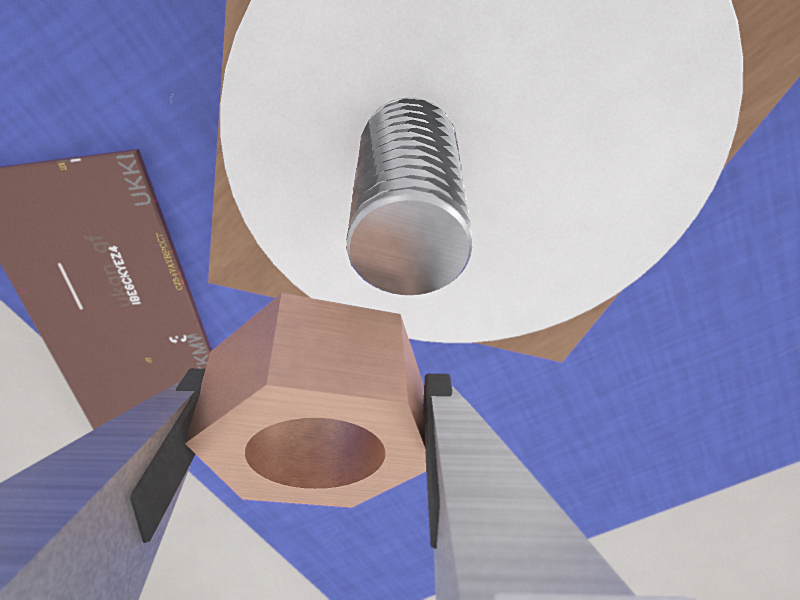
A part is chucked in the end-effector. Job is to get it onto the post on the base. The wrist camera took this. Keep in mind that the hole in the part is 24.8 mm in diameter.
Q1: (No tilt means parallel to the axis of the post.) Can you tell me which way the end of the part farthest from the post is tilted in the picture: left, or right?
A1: Right
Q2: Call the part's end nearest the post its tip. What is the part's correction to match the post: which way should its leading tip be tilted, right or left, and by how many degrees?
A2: Right, 4.1 degrees
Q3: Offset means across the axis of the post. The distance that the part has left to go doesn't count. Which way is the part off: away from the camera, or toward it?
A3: away
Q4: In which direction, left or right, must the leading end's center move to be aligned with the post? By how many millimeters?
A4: right, 14.7 mm
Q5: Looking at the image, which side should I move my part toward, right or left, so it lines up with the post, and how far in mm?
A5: Right, 14.7 mm
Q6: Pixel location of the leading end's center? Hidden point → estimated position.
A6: [322, 366]
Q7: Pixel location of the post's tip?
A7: [409, 251]
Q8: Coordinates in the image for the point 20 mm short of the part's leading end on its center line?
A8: [316, 454]
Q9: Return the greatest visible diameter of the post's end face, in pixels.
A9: 119 px
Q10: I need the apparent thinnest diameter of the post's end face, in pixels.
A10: 95 px
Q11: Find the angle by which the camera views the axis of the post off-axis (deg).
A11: 37.6°
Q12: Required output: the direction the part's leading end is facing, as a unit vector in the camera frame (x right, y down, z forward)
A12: [-0.06, -0.69, 0.72]
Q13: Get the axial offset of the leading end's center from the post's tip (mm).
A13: 6.5 mm
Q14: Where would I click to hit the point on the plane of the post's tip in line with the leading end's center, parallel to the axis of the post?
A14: [326, 343]
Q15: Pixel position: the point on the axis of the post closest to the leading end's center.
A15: [409, 274]
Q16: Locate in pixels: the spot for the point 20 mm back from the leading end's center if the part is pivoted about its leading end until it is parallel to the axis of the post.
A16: [308, 453]
